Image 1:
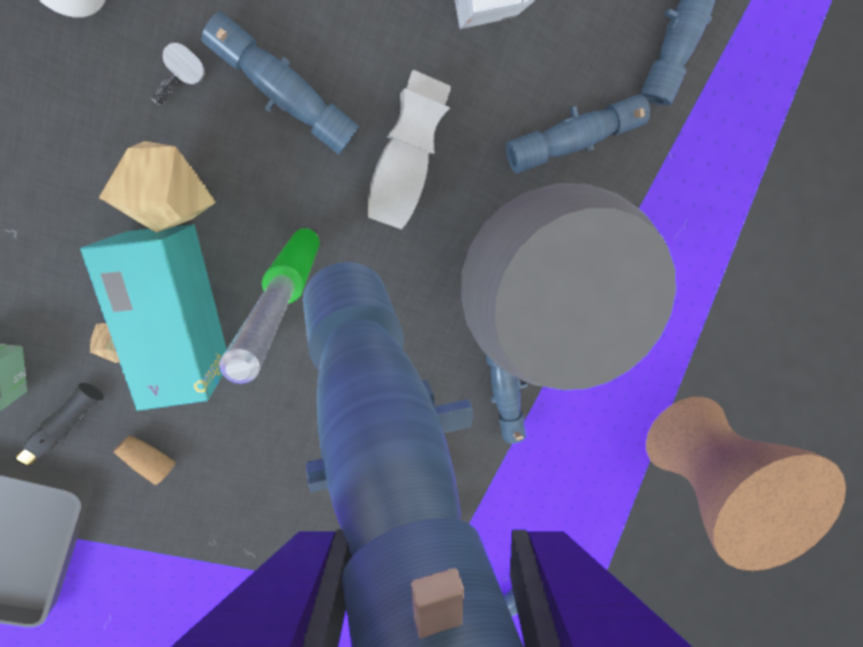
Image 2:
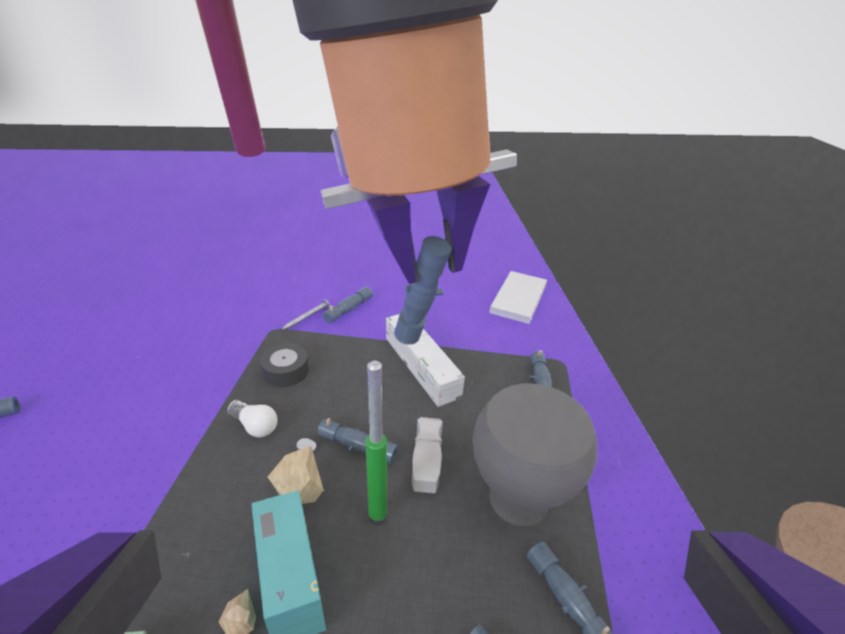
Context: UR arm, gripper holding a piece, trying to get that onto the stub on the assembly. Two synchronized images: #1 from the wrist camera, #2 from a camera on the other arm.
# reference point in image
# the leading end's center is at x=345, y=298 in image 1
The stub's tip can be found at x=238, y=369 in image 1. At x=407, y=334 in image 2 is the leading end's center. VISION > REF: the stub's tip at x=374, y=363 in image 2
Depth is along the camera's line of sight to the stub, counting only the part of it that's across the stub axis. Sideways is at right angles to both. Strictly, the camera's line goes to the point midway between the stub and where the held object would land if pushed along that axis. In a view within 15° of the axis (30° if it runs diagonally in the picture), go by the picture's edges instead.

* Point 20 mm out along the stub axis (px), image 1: x=209, y=424
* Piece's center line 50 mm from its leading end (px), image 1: x=410, y=548
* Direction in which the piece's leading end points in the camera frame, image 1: [-0.28, -0.55, 0.79]
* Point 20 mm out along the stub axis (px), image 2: x=373, y=334
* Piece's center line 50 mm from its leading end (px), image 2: x=428, y=271
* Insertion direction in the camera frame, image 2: [-0.04, 0.81, 0.59]
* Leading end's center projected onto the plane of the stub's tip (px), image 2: x=406, y=340
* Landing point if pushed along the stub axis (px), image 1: x=345, y=292
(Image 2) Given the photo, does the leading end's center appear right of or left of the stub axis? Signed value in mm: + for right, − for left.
18
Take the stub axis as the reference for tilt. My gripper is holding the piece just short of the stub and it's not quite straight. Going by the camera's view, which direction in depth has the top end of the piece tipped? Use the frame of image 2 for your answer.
Toward the camera
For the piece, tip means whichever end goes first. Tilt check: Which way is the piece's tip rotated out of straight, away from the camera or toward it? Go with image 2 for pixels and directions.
The tip is rotated 12° away from the camera.
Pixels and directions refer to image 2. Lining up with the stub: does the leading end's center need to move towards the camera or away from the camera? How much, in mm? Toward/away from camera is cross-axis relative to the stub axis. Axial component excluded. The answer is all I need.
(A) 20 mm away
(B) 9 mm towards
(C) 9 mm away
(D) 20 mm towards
D
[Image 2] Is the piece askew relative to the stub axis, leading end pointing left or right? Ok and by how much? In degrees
Left, 11°
